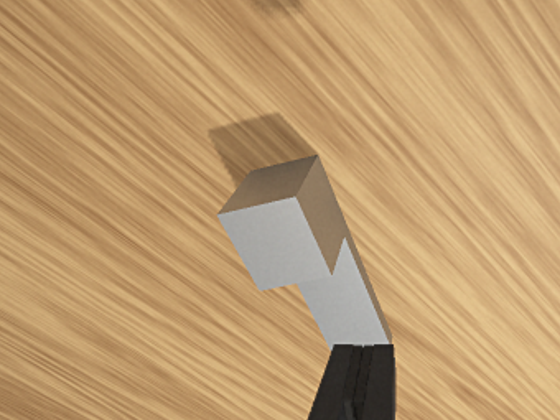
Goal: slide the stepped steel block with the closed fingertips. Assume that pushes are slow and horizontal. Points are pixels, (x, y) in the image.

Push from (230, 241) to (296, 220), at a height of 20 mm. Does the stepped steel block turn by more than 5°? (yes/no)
yes
